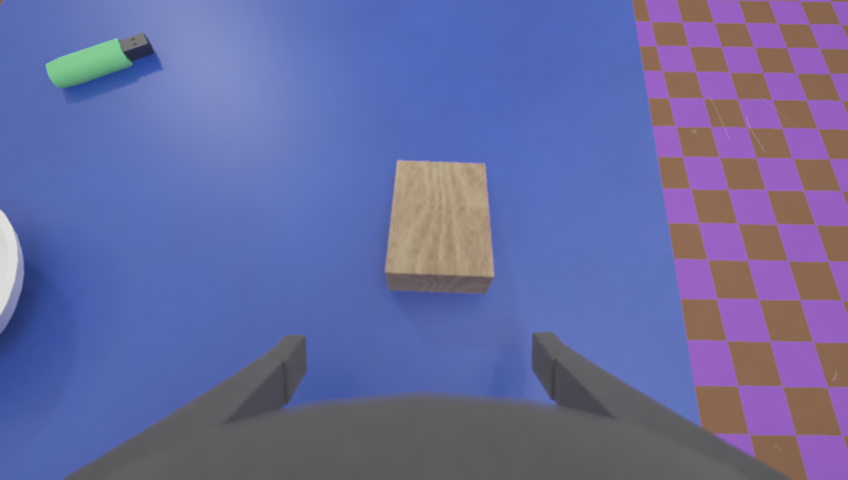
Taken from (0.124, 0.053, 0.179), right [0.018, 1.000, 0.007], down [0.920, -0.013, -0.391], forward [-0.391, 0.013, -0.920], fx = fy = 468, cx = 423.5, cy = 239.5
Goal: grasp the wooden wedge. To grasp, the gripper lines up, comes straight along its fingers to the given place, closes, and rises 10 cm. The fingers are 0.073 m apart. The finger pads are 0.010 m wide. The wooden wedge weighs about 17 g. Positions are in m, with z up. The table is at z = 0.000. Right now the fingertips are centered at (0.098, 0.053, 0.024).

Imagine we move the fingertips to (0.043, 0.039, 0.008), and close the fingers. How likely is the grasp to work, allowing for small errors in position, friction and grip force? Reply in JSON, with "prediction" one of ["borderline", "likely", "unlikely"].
{"prediction": "unlikely"}

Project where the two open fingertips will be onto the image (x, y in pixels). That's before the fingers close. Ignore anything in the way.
(291, 223) and (473, 222)
